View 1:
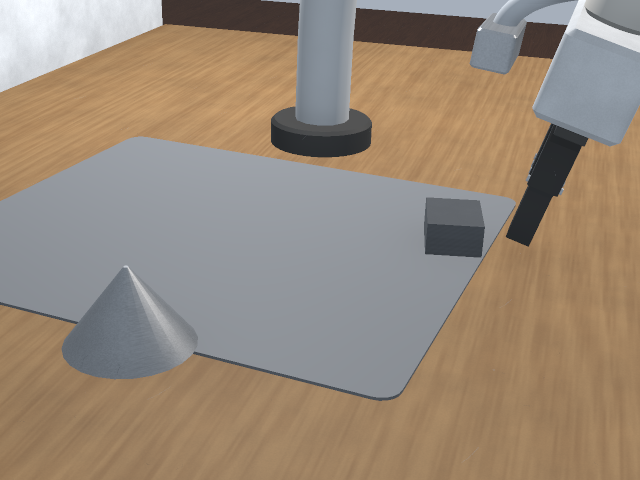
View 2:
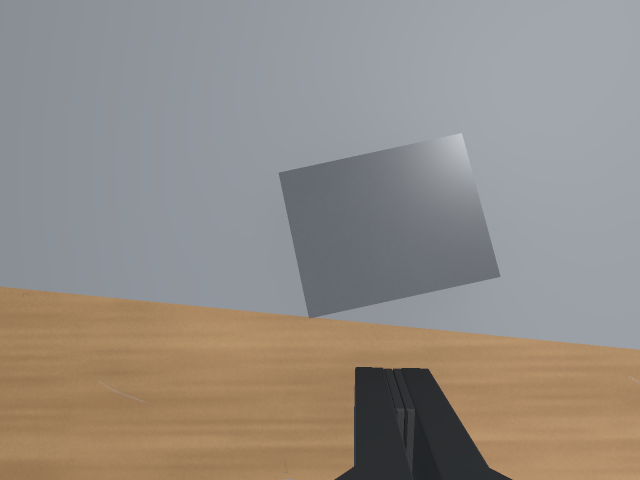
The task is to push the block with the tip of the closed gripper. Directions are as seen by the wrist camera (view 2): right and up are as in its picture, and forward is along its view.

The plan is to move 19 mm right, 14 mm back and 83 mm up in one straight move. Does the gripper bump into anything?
Yes.
